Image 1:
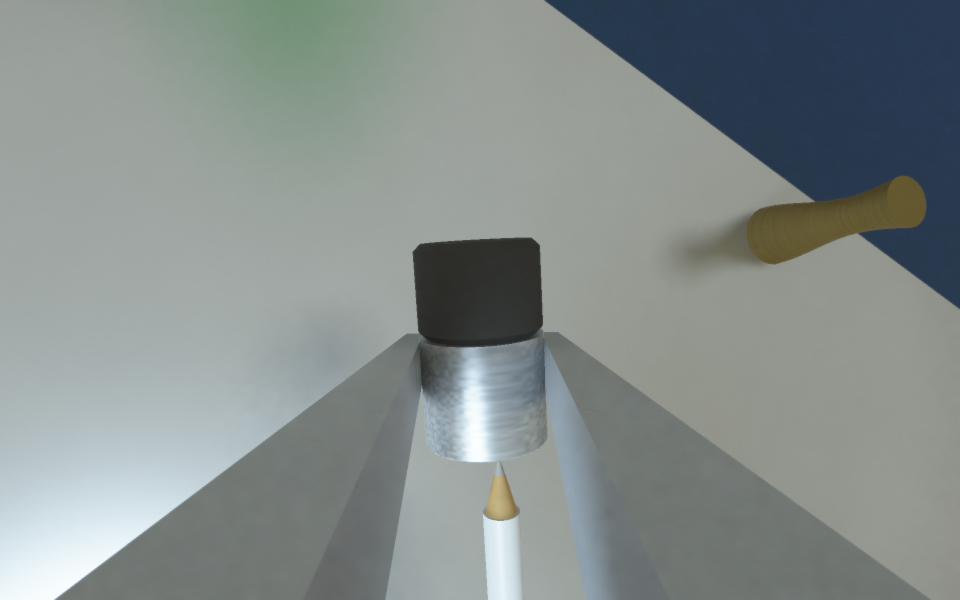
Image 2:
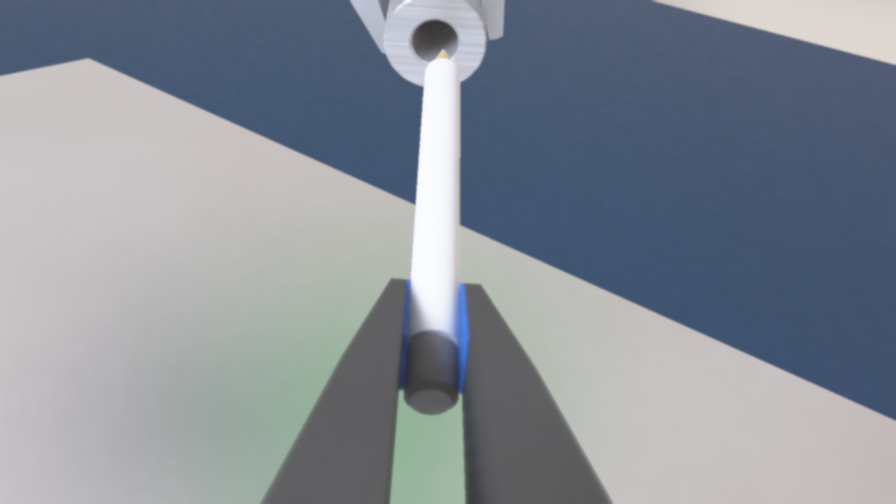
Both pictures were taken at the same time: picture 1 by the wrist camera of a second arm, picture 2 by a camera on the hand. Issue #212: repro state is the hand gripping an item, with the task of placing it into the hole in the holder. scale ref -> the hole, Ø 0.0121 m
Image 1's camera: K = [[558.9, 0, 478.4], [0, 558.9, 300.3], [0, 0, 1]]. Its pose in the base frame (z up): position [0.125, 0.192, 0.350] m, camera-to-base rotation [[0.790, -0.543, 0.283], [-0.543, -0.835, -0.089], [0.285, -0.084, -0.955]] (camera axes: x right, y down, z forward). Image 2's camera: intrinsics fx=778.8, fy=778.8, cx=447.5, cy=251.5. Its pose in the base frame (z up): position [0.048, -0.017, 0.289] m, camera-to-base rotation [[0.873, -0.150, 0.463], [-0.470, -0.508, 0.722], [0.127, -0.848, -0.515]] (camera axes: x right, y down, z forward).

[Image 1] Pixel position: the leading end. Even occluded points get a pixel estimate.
(498, 461)
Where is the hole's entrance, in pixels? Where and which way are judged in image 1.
(486, 437)
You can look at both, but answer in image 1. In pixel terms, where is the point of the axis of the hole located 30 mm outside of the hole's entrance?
(493, 565)
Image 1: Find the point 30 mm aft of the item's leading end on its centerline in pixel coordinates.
(505, 587)
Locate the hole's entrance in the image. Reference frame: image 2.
(435, 43)
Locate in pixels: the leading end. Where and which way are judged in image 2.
(443, 50)
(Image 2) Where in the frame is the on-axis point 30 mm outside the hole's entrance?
(431, 106)
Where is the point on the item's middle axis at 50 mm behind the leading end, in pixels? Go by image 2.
(439, 170)
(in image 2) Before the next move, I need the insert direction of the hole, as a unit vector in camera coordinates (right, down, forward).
[0.02, -0.68, 0.74]
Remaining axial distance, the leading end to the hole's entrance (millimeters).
5.3 mm
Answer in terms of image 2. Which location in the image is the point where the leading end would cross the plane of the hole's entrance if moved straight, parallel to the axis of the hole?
(443, 40)
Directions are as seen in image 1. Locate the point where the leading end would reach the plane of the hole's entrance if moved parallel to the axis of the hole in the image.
(497, 437)
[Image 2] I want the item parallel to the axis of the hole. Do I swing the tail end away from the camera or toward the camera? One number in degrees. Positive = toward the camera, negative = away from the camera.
0
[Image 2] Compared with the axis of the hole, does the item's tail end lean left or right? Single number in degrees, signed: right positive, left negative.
0
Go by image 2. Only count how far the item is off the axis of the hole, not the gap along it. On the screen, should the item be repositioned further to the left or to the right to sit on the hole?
It should be repositioned further to the left.
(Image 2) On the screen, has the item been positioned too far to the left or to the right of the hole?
It has been positioned too far to the right.
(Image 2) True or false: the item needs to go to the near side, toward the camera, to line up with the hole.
False
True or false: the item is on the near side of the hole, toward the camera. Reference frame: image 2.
True
